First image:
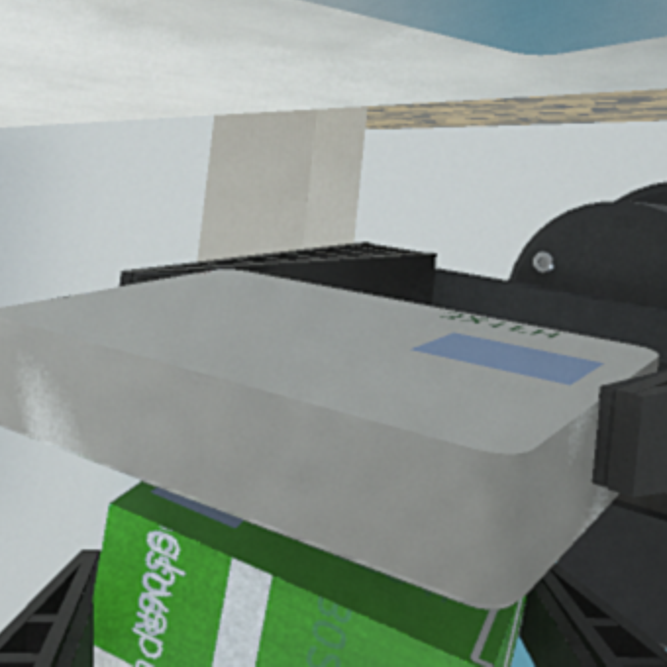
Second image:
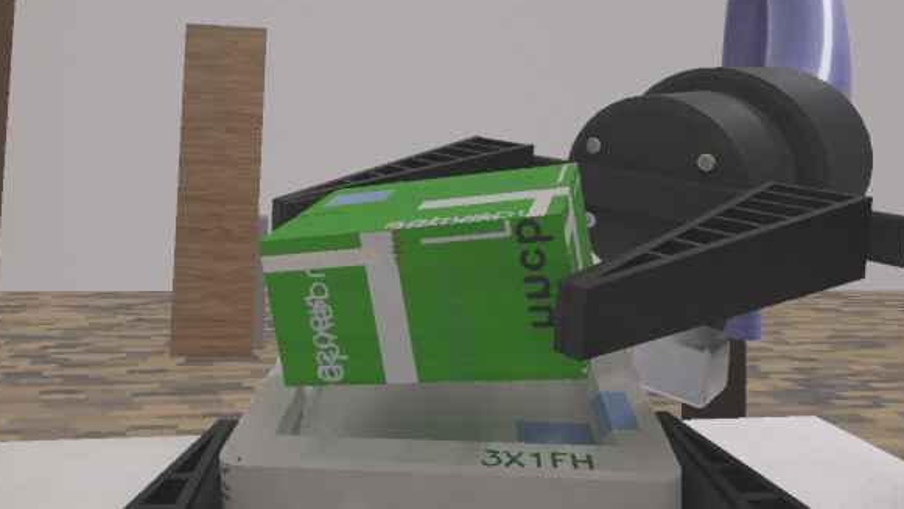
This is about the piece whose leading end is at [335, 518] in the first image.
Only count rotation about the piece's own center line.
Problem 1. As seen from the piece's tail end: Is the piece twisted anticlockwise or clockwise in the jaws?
Anticlockwise
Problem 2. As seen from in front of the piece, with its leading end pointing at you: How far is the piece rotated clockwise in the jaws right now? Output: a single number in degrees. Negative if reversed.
25
